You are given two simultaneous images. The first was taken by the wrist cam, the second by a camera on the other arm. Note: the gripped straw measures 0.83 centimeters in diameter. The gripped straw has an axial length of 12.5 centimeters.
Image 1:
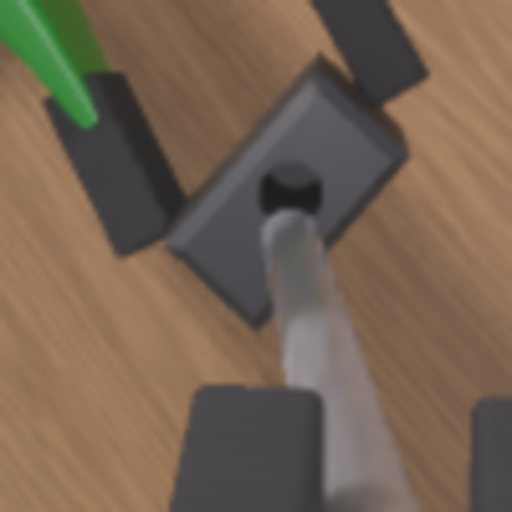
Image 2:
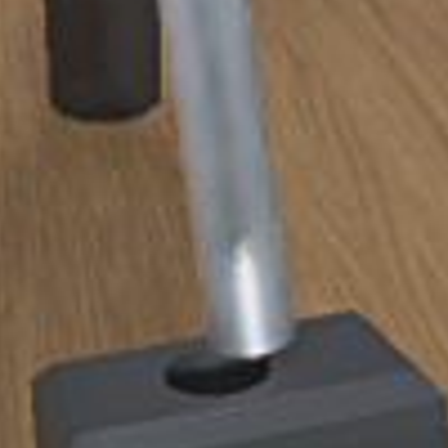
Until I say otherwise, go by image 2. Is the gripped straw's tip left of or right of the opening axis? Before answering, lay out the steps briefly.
Leading end at [252, 339], opening at [217, 371]
Gap along the axis ≈ 0.6 mm
Pushed straight in, it lands at [252, 344]
Its miss has a component of 37.0 px right
Scale that way ≈ 11.0 px/mm
Offset = 37.0 / 11.0 = 3.4 mm
=> right
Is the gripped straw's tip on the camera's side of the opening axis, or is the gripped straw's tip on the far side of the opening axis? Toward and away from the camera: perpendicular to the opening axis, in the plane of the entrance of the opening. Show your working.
Leading end at [252, 339], opening at [217, 371]
Gap along the axis ≈ 0.6 mm
Pushed straight in, it lands at [252, 344]
Its miss has a component of 24.1 px away from the camera
Scale that way ≈ 4.74 px/mm
Offset = 24.1 / 4.74 = 5.1 mm
=> far side
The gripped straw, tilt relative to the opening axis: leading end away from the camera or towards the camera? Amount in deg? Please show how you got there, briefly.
If it were straight, the gripped straw would be seen about 67° from end-on
It's seen about 70° from end-on
Its back end leans 70 - 67 = 3° away from the camera, so its leading end points towards the camera
=> 3° towards
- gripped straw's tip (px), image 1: [289, 238]
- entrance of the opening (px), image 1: [290, 194]
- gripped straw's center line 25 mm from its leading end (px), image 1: [303, 286]
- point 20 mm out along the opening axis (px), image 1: [286, 225]
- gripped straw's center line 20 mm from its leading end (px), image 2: [221, 127]
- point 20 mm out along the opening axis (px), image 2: [202, 151]
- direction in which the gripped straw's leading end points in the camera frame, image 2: [0.14, 0.99, 0.04]
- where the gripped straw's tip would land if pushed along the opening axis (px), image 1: [290, 237]
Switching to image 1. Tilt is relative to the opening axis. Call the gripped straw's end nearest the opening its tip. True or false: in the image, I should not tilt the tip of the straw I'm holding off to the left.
True
